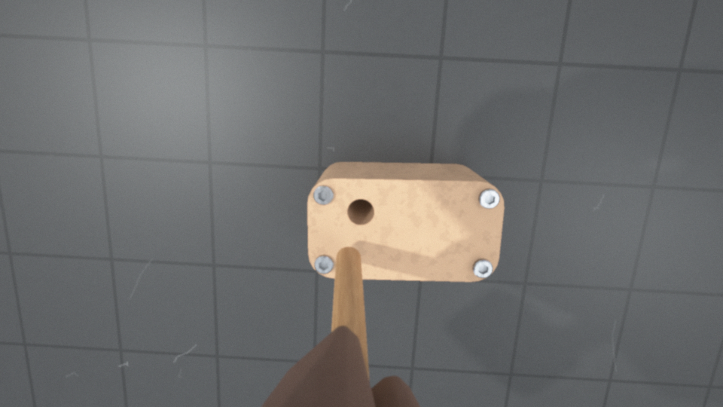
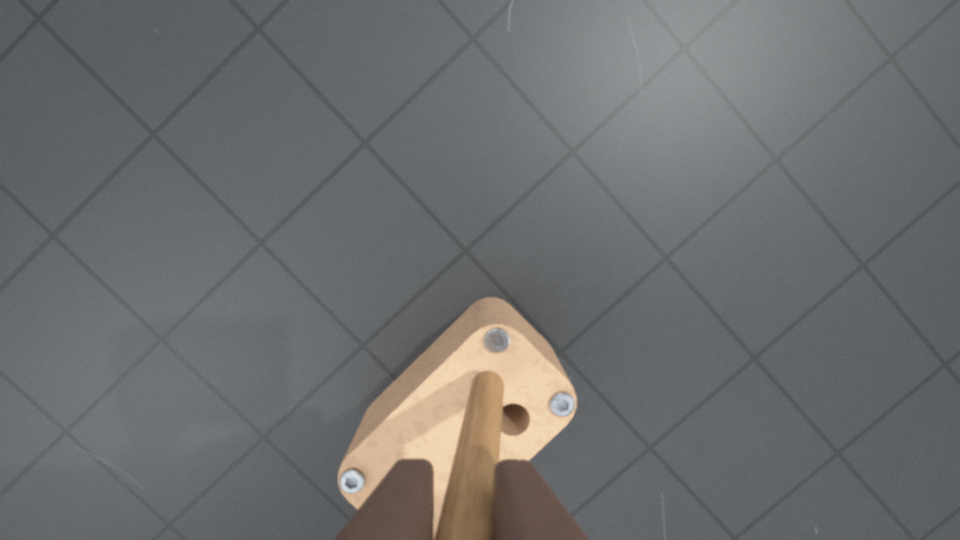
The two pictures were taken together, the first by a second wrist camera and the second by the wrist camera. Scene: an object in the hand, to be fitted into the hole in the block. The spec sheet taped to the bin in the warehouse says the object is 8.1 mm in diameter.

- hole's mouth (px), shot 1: [360, 212]
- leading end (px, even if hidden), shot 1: [348, 256]
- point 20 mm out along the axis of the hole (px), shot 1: [358, 230]
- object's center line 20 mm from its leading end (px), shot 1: [348, 287]
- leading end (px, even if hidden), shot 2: [488, 384]
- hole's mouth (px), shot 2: [513, 419]
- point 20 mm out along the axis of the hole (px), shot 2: [519, 454]
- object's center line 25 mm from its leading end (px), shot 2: [481, 425]
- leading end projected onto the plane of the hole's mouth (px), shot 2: [487, 376]
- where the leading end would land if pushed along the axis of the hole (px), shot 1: [349, 249]

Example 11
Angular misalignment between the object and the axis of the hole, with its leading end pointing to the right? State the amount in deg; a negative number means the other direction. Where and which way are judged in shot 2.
5

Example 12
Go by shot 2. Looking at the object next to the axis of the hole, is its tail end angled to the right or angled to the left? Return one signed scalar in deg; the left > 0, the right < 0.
5

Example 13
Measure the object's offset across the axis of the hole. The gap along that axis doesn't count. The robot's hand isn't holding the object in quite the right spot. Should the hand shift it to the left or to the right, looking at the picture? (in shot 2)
It should shift it to the right.

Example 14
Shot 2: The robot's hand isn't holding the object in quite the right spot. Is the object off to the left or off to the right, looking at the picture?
It's off to the left.

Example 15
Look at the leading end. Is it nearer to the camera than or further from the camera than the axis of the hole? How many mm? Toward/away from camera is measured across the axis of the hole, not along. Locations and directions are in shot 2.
nearer, 13.0 mm

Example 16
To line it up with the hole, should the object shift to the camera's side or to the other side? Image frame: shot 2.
the other side

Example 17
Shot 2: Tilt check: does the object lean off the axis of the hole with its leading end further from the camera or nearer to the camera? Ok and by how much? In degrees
further, 1°

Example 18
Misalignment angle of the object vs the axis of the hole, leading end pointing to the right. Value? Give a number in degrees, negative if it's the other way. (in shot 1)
-4

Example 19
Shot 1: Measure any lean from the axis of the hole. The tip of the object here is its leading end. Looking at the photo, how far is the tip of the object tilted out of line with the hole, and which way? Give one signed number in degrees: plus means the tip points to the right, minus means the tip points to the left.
-4°
